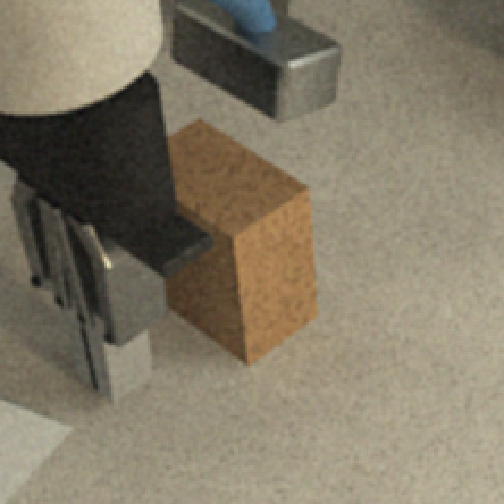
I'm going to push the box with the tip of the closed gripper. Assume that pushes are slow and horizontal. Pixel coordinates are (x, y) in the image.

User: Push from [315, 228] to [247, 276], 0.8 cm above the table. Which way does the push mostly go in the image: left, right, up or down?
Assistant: left

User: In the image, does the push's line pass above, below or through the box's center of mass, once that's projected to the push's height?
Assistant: Through it

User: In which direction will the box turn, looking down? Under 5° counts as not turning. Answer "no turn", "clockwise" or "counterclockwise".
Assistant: no turn
